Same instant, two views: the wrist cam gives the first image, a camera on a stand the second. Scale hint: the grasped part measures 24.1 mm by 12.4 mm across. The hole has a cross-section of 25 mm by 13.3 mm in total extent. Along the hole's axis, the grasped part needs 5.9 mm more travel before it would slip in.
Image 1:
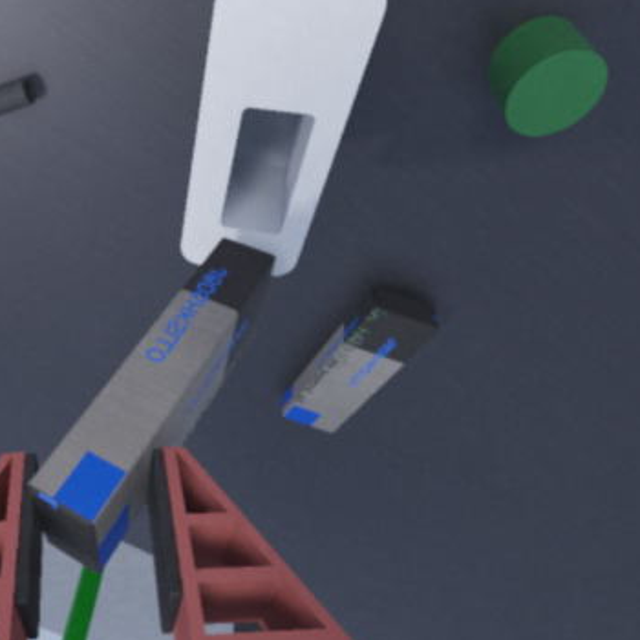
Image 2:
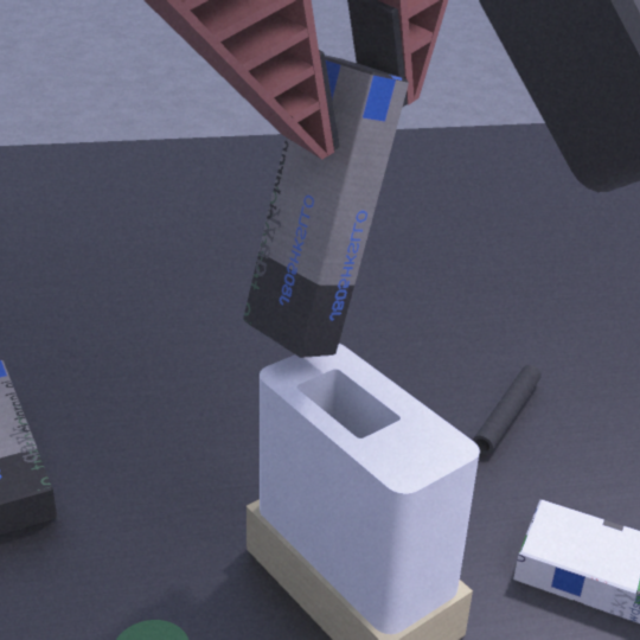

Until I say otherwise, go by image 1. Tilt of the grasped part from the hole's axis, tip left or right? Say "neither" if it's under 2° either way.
right

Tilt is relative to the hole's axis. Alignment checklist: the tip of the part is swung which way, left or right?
right

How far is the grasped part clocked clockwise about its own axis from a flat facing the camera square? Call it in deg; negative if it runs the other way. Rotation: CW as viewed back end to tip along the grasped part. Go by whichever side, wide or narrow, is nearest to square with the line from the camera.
-17

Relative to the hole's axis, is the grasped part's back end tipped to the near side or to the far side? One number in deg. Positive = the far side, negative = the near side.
+2

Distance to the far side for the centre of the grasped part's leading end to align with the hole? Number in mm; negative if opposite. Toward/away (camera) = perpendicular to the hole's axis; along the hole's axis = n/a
-23.1

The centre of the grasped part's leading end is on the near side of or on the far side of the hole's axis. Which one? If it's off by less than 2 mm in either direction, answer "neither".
far side

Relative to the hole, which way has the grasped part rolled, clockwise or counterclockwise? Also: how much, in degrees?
counterclockwise, 1°
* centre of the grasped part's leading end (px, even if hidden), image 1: (240,287)
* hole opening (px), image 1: (263,176)
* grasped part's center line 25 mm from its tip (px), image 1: (188,360)
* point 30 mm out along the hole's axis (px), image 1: (252,267)
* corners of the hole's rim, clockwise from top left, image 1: (242,106), (317,114), (280,235), (218,226)
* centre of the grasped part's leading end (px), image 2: (288,338)
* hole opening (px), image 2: (347,402)
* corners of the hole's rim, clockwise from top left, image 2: (294,386), (336,367), (402,418), (359,440)
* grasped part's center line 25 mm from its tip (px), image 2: (311,244)
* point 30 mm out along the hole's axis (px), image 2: (353,296)
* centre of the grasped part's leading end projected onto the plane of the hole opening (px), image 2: (288,357)
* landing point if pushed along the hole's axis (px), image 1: (242,271)

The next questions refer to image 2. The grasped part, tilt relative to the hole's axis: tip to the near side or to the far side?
near side

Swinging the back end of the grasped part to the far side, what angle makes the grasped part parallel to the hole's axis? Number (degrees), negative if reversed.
-16
